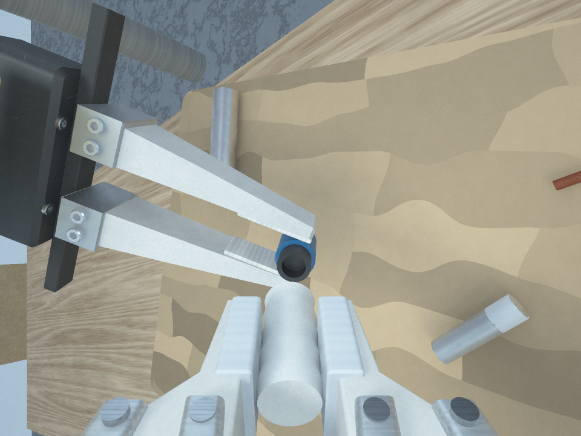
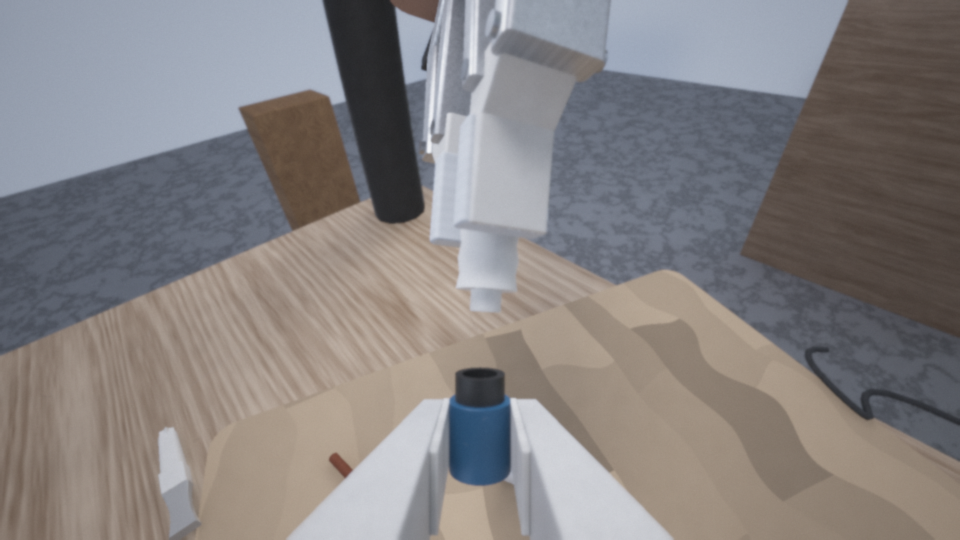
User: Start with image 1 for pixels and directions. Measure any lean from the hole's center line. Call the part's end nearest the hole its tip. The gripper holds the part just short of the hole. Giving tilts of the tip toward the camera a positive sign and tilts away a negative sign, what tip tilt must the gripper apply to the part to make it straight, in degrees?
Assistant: -4.9°
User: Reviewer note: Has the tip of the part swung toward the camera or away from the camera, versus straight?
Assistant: The tip has swung 4.9° toward the camera.
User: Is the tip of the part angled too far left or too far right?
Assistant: Too far left
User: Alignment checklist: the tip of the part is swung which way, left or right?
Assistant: left
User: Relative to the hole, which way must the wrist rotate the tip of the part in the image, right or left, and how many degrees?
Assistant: Right, 6.3 degrees
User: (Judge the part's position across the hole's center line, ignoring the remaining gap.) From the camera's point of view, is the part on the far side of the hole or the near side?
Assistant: The far side
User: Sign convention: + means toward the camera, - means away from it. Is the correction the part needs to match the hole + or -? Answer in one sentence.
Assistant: The correction is +.
